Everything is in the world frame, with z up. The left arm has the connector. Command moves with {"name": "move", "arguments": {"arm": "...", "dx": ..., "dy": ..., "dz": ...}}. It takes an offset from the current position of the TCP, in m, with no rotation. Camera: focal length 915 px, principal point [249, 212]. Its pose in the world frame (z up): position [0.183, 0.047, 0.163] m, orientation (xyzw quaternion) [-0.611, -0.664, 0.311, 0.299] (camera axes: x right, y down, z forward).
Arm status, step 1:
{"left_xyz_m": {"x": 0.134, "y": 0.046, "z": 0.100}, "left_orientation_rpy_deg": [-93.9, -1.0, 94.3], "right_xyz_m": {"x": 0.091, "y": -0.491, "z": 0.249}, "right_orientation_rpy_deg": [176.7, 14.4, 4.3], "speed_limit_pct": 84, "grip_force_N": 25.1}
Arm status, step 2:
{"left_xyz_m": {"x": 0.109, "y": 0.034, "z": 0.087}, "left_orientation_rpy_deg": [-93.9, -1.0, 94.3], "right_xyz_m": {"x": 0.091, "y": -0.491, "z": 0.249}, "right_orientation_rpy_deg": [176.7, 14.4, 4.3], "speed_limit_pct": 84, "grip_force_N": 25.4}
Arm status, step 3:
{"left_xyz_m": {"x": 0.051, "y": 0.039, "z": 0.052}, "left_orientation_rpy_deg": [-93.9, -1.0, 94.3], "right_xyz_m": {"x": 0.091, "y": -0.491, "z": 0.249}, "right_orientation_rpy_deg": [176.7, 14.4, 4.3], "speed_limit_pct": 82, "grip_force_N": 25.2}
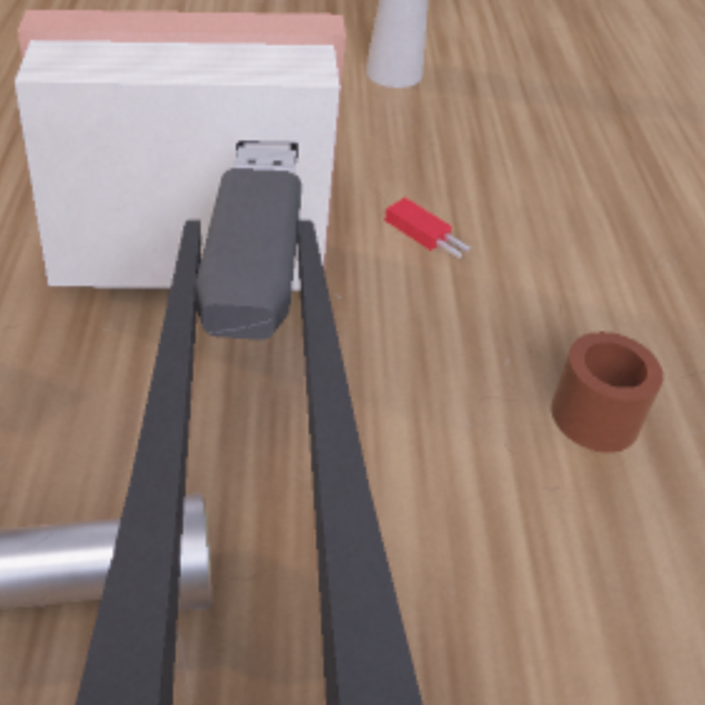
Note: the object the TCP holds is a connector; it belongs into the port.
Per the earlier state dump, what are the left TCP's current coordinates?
{"x": 0.051, "y": 0.039, "z": 0.052}
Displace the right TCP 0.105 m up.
{"name": "move", "arguments": {"arm": "right", "dx": 0.000, "dy": 0.000, "dz": 0.105}}
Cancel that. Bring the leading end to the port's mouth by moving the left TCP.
{"name": "move", "arguments": {"arm": "left", "dx": -0.004, "dy": 0.000, "dz": -0.002}}
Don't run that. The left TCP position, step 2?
{"x": 0.109, "y": 0.034, "z": 0.087}
